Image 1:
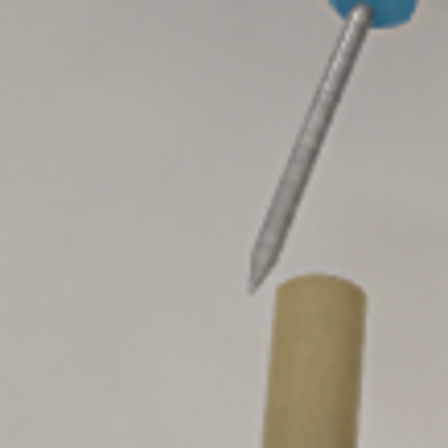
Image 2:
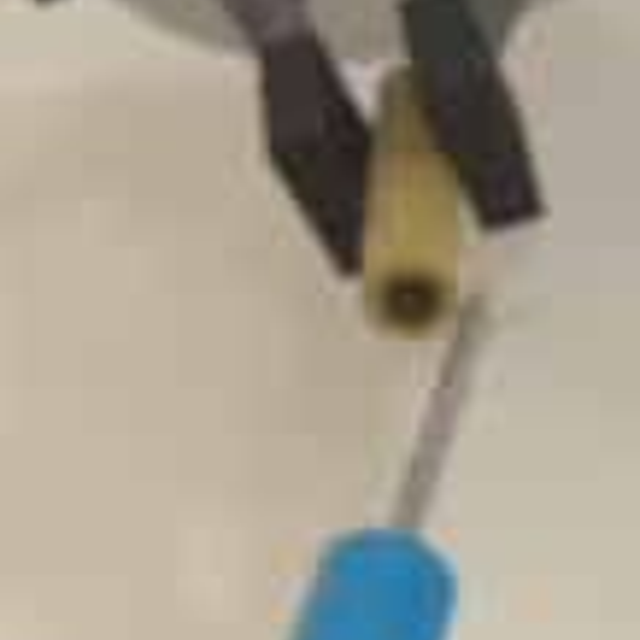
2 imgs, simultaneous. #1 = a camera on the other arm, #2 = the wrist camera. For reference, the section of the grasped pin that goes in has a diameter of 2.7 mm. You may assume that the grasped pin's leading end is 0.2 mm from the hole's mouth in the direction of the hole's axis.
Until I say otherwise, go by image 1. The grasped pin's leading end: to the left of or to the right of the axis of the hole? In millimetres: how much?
6.4 mm left

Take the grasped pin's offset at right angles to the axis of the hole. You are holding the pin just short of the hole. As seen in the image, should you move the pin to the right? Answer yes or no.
Yes

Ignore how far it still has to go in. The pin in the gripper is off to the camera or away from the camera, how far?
Away from the camera, 1.6 mm.

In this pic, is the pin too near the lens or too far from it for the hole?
Too far

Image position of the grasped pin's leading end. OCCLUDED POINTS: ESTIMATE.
(250, 294)

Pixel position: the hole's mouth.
(321, 293)

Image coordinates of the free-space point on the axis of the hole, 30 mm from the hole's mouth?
(342, 45)

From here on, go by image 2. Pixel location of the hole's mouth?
(410, 300)

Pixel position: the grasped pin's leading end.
(487, 287)

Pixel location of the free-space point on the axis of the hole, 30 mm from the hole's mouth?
(406, 482)

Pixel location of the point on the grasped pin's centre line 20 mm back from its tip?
(441, 419)

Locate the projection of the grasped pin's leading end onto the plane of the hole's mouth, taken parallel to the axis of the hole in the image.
(486, 286)

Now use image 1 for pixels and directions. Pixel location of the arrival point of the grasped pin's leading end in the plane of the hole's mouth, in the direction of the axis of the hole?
(250, 295)

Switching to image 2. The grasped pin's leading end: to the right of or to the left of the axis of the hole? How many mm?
6.5 mm right

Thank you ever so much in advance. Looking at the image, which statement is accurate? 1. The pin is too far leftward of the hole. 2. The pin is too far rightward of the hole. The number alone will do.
2
